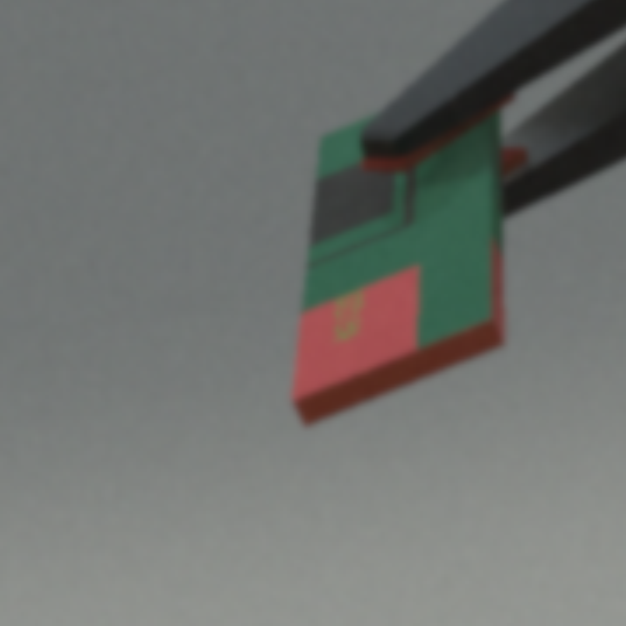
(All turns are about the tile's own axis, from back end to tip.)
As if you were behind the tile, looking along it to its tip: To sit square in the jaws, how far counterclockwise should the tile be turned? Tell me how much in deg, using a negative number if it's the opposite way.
12.6
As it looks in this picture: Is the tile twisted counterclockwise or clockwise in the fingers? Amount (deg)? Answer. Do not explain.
Counterclockwise, 12.6 degrees
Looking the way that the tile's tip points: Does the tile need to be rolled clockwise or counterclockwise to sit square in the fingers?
Counterclockwise
